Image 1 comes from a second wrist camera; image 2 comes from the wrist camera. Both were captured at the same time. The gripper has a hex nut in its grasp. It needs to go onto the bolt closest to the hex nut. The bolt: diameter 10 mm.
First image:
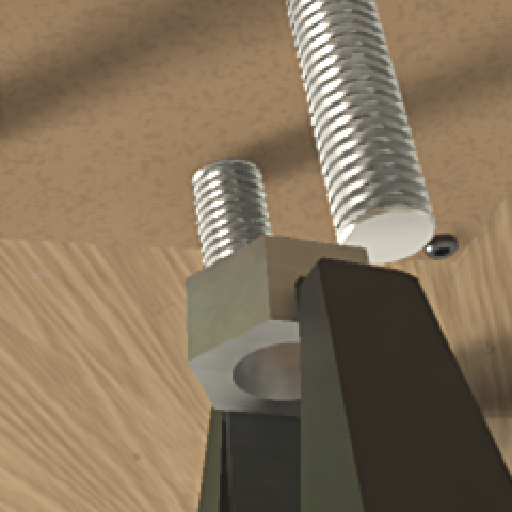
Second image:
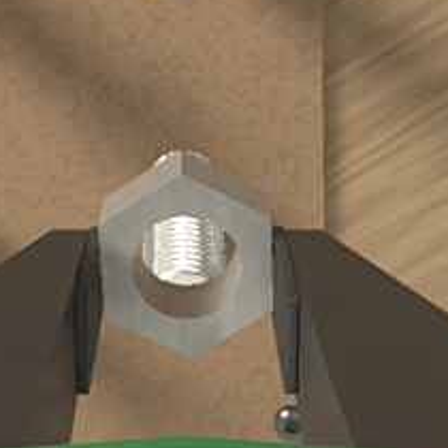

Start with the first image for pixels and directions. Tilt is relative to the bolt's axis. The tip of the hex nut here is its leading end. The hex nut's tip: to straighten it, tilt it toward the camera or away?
Toward, by 2°.

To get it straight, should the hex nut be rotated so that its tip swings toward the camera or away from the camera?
Toward the camera

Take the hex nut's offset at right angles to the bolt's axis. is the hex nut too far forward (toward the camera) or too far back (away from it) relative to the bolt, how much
too far forward, 6.3 mm

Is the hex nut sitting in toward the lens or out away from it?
in

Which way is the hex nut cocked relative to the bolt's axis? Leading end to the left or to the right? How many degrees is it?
5° right

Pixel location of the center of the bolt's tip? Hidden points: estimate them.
[388, 238]

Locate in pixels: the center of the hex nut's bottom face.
[285, 288]

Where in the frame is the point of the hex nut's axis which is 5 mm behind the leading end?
[289, 336]

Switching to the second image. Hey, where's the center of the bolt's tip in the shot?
[184, 310]

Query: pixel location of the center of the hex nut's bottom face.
[186, 236]

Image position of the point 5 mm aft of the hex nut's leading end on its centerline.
[186, 254]

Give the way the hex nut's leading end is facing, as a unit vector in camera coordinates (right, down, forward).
[0.00, -0.24, 0.97]

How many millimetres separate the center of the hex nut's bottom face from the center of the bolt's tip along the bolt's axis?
6.7 mm

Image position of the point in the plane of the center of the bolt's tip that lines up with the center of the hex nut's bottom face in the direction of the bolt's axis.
[186, 209]

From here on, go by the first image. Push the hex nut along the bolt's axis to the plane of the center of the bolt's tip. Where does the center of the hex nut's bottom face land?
[274, 226]
